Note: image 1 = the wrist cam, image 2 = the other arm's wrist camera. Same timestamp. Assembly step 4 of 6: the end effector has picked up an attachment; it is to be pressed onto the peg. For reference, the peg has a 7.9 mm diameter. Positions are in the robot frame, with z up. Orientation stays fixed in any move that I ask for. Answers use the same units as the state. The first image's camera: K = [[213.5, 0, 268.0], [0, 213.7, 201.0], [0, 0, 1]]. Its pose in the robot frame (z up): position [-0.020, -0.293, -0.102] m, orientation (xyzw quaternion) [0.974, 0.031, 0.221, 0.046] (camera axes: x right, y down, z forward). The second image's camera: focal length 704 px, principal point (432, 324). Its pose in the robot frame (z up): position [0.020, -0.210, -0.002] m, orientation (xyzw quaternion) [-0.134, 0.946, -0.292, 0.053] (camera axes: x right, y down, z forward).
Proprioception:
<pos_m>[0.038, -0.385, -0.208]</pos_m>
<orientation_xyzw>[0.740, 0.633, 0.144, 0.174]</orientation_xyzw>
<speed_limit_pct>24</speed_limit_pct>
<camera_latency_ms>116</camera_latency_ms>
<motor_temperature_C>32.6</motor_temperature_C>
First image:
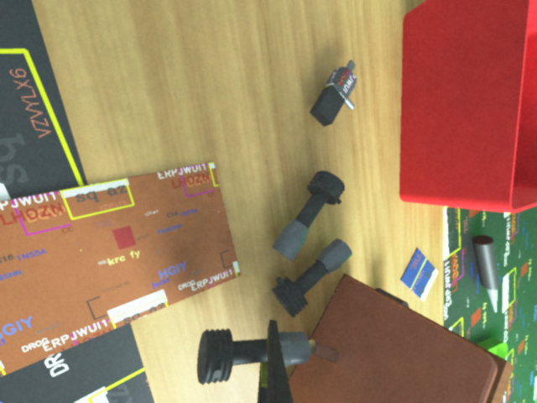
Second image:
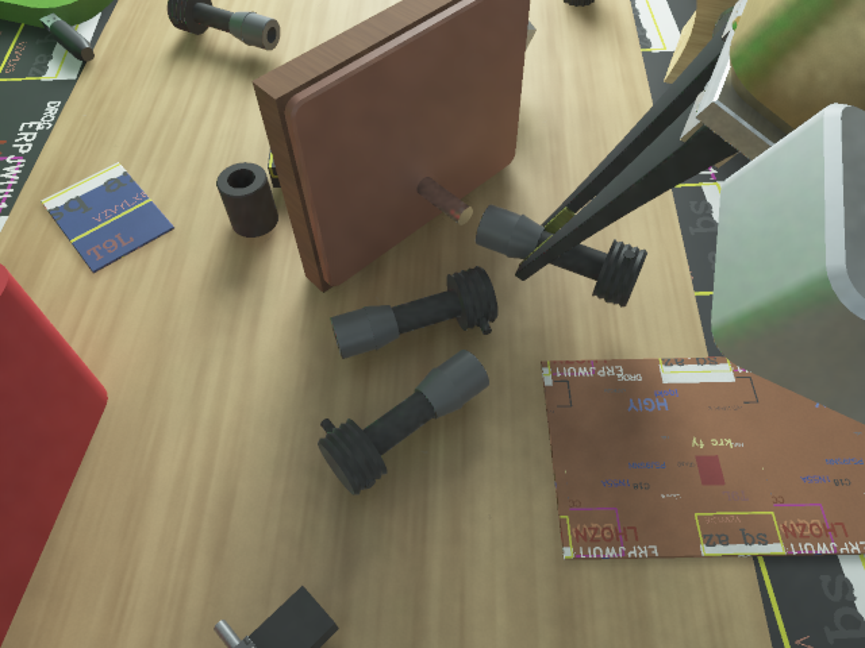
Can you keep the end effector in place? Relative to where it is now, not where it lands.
[0.000, 0.000, 0.000]

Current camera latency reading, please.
116 ms

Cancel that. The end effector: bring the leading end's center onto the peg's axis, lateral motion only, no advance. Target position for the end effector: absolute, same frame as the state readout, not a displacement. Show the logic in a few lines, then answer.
Now at [0.038, -0.385, -0.208]
Move by [0.001, 0.001, -0.001]
x: 0.038 + 0.001 = 0.039
y: -0.385 + 0.001 = -0.384
z: -0.208 - 0.001 = -0.209
=> [0.039, -0.384, -0.209]
